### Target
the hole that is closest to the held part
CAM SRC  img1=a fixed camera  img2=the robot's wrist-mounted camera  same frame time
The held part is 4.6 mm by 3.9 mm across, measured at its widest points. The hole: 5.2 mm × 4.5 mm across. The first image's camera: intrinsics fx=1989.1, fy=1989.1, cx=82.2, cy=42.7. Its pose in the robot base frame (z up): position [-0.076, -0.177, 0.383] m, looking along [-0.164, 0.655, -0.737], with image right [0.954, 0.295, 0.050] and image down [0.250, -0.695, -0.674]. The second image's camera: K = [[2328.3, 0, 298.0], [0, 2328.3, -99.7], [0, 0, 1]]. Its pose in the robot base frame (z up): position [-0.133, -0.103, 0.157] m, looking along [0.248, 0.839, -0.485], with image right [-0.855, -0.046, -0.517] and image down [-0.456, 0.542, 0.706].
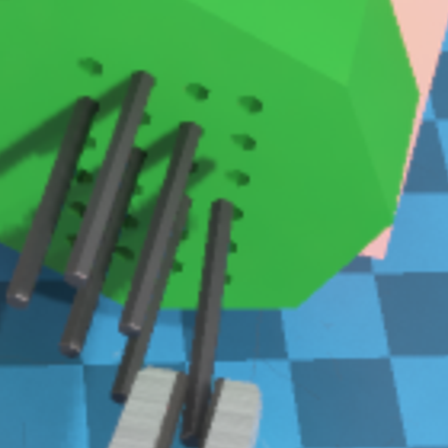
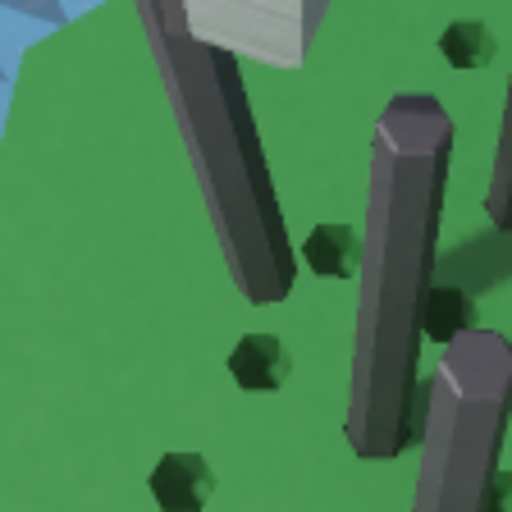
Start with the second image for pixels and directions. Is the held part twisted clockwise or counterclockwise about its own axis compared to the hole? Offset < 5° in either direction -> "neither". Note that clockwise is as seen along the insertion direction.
counterclockwise
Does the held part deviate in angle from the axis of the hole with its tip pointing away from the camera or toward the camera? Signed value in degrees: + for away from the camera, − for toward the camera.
0
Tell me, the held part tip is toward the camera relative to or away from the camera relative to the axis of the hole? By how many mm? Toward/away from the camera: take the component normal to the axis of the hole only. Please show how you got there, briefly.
The second image: tip at (266, 278), hole at (260, 362)
The first image: tip at (222, 205), hole at (243, 142)
Let g be the gap along the axis, d the offset away from the second image's camera, and s the offset to the right in the second image
s ≈ 0.3 mm
In the second image it looks 5.7 mm out along the axis: 0.39 g + 0.92 d = 5.7
In the first image it looks 12.0 mm out along the axis: 0.77 g + 0.53 d + 0.37 s = 12.0
Solving: g = 15.8 mm, d = -0.5 mm
=> 0.5 mm toward
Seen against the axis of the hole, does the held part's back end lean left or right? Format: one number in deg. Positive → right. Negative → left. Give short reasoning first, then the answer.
Tip at (266, 278)
30 mm back along its center line: (197, 65)
If it were straight, that would be at (269, 60)
The difference has a component of 71.6 px left
At about 17.19 px/mm, that's 71.6 / 17.19 = 4.2 mm
Its back end leans asin(4.2 / 30) = 8° that way, so its tip points right
=> -8
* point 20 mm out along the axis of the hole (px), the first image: (220, 224)
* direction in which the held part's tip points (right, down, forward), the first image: [0.14, -0.67, 0.73]
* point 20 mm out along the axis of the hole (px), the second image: (261, 246)
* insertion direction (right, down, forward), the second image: [-0.02, 0.56, 0.83]
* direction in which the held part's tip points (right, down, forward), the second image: [0.12, 0.55, 0.83]
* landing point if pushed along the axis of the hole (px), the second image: (265, 368)
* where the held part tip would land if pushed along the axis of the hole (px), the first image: (240, 140)
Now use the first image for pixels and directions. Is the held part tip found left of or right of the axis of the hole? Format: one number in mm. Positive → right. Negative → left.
-0.5
